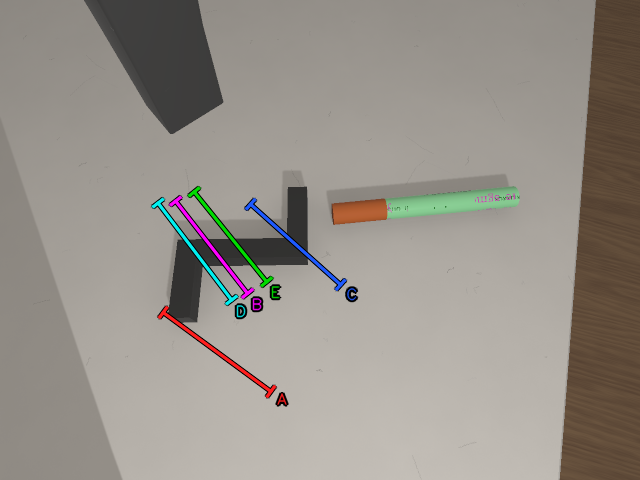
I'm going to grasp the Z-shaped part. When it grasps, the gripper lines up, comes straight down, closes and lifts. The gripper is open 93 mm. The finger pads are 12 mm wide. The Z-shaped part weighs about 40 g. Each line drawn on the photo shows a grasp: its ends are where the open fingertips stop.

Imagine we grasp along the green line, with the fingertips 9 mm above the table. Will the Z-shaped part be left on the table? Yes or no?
No
